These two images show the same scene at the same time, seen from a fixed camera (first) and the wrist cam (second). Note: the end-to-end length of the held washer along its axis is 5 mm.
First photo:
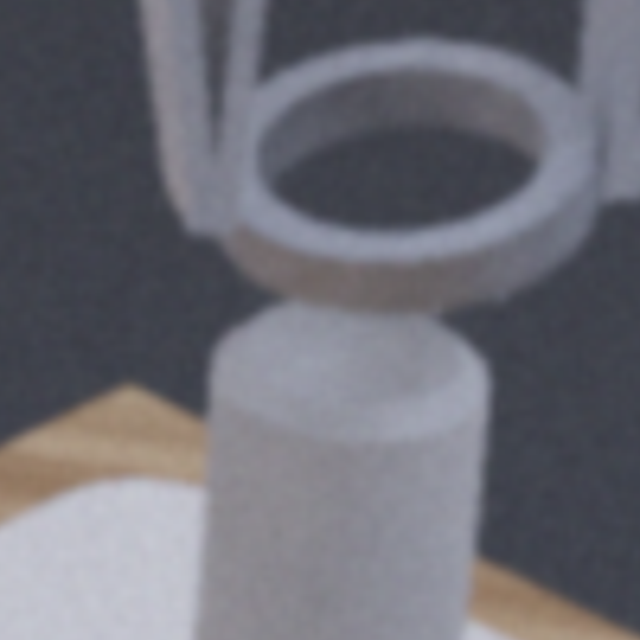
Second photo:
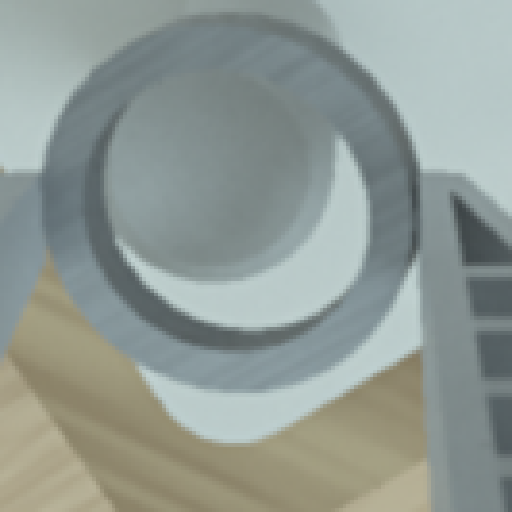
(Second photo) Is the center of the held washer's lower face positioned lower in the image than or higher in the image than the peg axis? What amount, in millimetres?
0.3 mm higher

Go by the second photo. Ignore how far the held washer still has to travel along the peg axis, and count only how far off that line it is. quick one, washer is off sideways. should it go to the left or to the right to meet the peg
to the left

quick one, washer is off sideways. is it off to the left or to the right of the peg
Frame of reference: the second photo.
to the right

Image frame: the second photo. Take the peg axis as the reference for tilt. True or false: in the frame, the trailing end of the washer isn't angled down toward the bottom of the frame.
False
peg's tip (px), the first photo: (352, 350)
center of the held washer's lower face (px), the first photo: (406, 206)
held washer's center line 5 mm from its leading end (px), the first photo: (402, 151)
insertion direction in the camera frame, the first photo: [-0.04, 0.89, 0.46]
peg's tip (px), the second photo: (209, 168)
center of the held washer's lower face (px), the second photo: (240, 195)
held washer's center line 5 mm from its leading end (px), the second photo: (224, 213)
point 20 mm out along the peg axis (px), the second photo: (185, 223)
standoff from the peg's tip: 11.8 mm
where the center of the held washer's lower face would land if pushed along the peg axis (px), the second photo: (250, 165)
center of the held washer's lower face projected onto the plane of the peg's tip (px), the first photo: (394, 344)
